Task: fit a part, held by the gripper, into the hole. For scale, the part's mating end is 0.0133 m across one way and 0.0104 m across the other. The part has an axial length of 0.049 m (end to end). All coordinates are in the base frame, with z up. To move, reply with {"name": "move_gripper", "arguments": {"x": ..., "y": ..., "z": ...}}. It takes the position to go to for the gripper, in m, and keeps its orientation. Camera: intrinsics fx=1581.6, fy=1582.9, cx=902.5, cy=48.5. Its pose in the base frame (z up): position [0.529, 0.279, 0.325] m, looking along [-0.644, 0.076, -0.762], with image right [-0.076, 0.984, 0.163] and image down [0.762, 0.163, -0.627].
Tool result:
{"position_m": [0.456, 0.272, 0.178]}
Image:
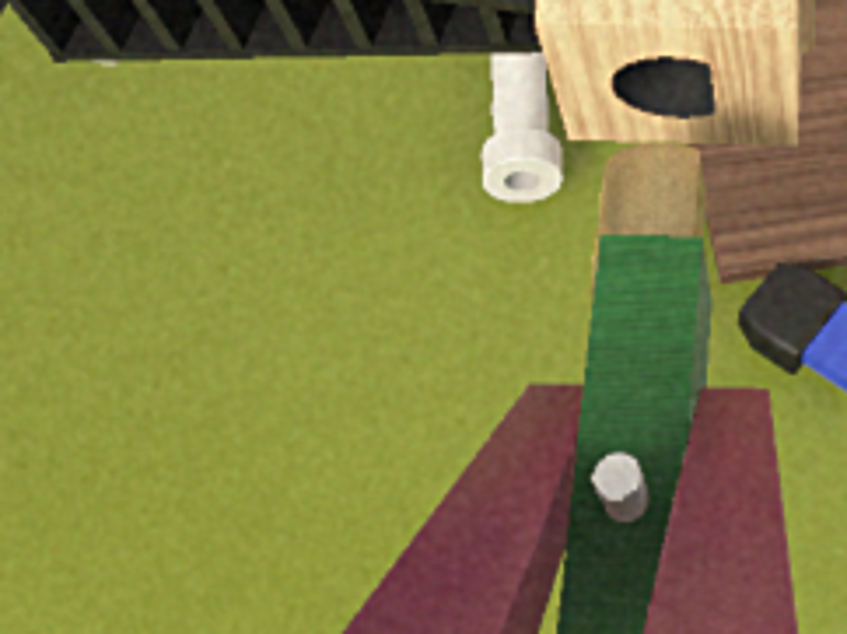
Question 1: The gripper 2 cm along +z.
{"name": "move_gripper", "arguments": {"x": 0.456, "y": 0.272, "z": 0.198}}

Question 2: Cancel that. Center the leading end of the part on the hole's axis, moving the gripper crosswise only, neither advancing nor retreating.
{"name": "move_gripper", "arguments": {"x": 0.456, "y": 0.272, "z": 0.178}}
